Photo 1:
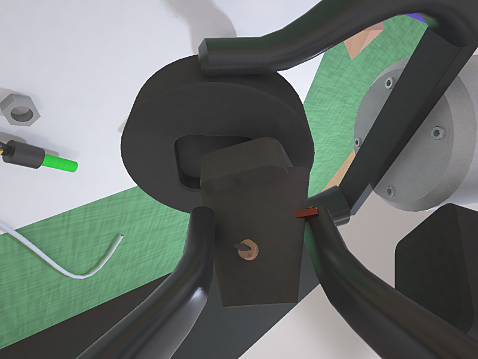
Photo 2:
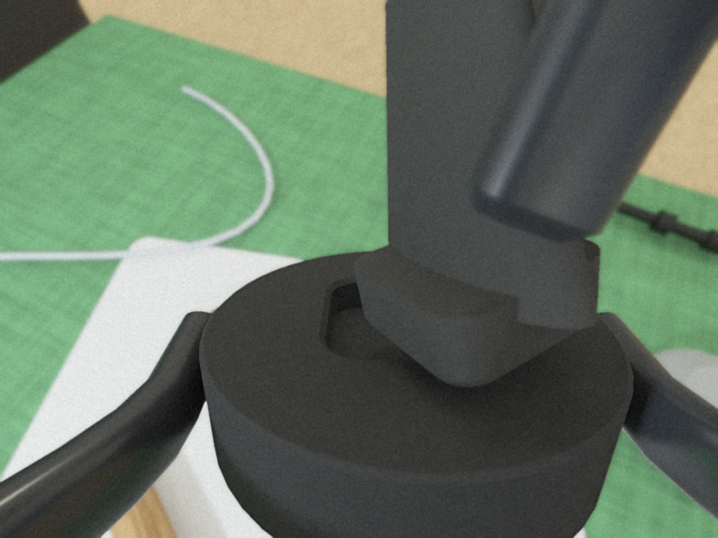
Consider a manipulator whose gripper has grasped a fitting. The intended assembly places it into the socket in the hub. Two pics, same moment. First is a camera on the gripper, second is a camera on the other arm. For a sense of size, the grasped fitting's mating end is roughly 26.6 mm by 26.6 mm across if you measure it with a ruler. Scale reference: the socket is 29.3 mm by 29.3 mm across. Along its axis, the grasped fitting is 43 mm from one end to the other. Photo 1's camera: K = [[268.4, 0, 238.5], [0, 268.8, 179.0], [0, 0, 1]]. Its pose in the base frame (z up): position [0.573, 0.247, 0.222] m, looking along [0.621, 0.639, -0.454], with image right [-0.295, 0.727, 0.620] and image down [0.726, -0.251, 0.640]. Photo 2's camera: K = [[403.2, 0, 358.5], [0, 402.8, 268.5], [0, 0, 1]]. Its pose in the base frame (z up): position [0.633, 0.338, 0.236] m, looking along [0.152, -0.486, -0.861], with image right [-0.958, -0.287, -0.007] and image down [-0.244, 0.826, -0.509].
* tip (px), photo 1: (249, 164)
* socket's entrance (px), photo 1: (216, 167)
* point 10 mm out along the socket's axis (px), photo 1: (215, 189)
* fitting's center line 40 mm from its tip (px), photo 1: (257, 292)
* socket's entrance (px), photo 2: (408, 310)
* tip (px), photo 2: (471, 315)
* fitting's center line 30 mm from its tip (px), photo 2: (452, 106)
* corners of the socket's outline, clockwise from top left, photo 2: (332, 278), (467, 278), (517, 356), (322, 355)
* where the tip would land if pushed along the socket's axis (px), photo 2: (467, 344)
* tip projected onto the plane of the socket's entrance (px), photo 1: (249, 153)
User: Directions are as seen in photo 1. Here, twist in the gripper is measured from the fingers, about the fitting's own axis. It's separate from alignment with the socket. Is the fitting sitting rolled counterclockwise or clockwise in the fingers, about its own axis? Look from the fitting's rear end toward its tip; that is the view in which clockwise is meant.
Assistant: counterclockwise
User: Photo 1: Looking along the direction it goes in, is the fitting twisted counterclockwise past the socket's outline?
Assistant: Yes.
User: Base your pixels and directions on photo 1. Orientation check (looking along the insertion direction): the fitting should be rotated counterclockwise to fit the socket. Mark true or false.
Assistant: False
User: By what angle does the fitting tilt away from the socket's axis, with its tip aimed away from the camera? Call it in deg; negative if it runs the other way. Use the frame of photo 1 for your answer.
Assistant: -11.3
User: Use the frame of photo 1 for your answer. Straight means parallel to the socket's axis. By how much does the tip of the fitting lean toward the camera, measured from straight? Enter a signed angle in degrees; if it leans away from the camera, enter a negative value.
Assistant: 11.3°
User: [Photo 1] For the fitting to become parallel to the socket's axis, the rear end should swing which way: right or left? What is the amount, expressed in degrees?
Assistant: left, 1.2 degrees
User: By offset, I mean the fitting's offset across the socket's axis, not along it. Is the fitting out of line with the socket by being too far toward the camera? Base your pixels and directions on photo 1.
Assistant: Yes
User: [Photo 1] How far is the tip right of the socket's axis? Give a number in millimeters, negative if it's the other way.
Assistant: 11.9
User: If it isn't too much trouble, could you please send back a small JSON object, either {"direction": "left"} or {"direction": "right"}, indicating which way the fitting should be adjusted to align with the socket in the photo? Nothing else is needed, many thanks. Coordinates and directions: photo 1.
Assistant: {"direction": "left"}
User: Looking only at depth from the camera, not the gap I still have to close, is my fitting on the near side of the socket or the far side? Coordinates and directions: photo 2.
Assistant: It's on the near side.
